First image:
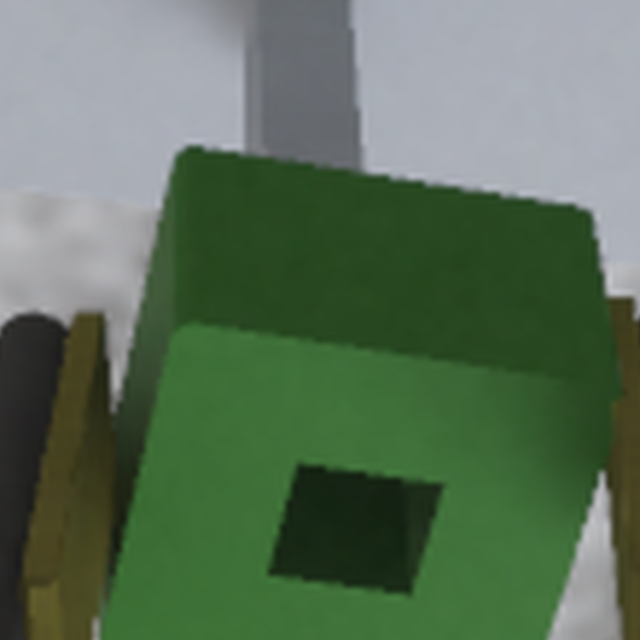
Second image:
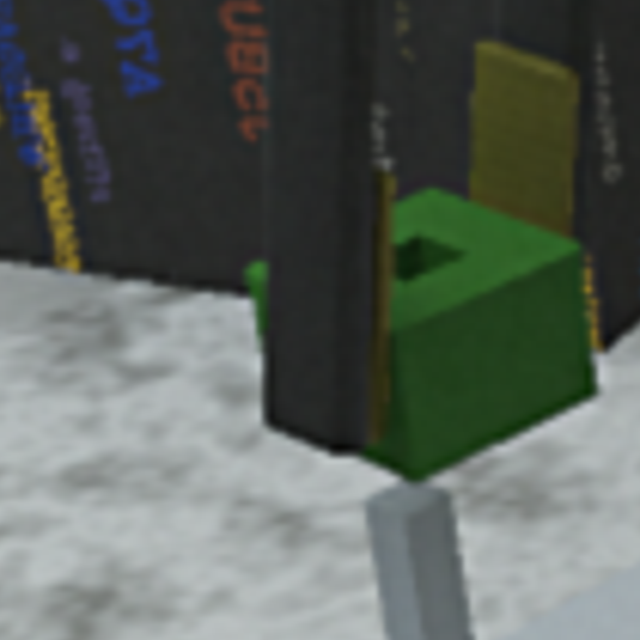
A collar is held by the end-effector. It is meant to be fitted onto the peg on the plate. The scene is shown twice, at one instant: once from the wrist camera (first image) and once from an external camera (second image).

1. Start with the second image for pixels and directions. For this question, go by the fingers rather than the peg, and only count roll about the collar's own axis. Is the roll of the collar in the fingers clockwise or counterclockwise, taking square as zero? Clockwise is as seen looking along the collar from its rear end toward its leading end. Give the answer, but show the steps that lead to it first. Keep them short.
Across its leading end, its midline runs from (339,452) to (528,364)
Square in the fingers, that would run from (361,460) to (506,357)
So it's rolled about 15° clockwise
So: Clockwise
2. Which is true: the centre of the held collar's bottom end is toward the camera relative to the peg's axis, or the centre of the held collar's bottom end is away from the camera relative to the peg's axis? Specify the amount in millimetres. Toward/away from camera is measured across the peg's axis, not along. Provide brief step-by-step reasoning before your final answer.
The second image: leading end at (435,407), peg at (407,496)
The first image: leading end at (343,341), peg at (310,311)
Let g be the gap along the axis, d the offset away from the second image's camera, and s the offset to the right in the second image
s ≈ 4.7 mm
In the second image it looks 9.4 mm out along the axis: 0.89 g + 0.46 d = 9.4
In the first image it looks 2.1 mm across the axis (right is positive): -0.75 d - 0.66 s = 2.1
Solving: g = 14.1 mm, d = -6.9 mm
So: 6.9 mm toward
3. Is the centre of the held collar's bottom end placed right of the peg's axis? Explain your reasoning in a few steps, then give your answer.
Leading end at (435,407), peg at (407,496)
Gap along the axis ≈ 14.1 mm
Pushed straight on, it lands at (452,517)
Its miss has a component of 41.1 px right
Scale that way ≈ 8.69 px/mm
Offset = 41.1 / 8.69 = 4.7 mm
So: Yes
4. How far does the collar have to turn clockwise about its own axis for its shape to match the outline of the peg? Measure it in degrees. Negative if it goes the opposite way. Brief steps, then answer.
Across its leading end, its midline runs from (339,452) to (528,364)
Matched to the peg, that would run from (342,454) to (525,362)
So it's rolled about 2° clockwise
So: -2
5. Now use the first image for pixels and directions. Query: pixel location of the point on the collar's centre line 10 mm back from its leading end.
(349,439)
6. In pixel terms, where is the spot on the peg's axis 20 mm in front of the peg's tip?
(319,497)
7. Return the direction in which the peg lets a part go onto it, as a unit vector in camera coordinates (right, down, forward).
[0.00, -0.54, 0.84]
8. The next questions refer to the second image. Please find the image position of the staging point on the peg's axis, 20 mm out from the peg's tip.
(382,341)
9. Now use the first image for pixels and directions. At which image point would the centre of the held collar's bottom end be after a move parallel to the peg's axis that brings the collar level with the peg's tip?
(335,216)
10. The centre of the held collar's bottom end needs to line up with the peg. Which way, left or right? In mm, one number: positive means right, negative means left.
-2.1
